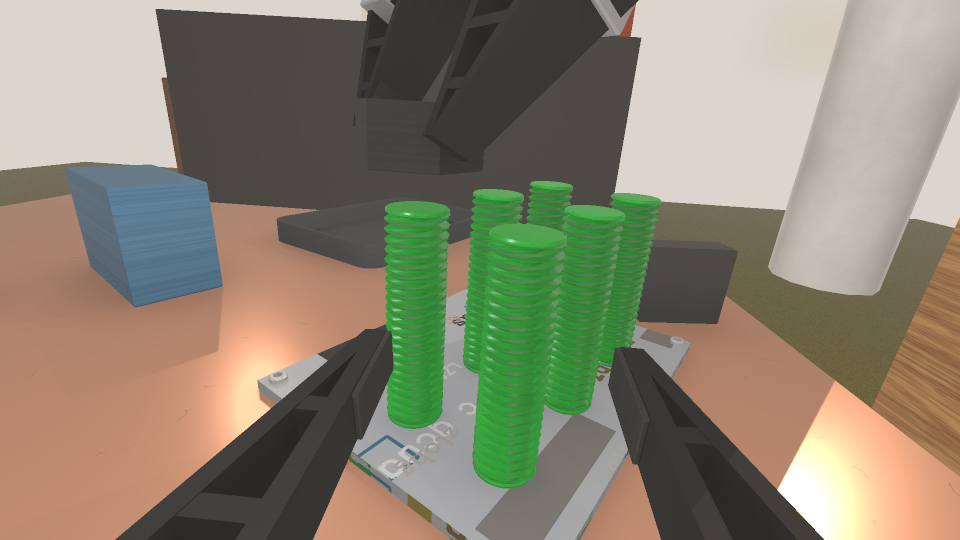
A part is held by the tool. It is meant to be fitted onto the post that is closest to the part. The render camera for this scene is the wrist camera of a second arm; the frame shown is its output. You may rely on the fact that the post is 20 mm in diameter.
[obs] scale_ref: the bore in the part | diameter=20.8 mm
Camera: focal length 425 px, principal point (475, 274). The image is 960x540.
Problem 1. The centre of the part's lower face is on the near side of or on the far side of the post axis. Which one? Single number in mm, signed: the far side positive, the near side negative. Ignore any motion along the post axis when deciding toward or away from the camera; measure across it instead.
0
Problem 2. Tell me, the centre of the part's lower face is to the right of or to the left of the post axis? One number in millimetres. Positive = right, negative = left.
0
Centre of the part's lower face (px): (418, 166)
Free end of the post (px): (417, 206)
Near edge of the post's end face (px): (417, 213)
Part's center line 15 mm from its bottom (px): (419, 110)
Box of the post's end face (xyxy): [386, 201, 448, 213]
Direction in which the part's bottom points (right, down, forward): [-0.06, 0.94, 0.34]
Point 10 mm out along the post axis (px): (418, 172)
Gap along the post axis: 12 mm
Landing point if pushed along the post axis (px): (418, 207)
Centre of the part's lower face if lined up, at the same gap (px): (418, 166)
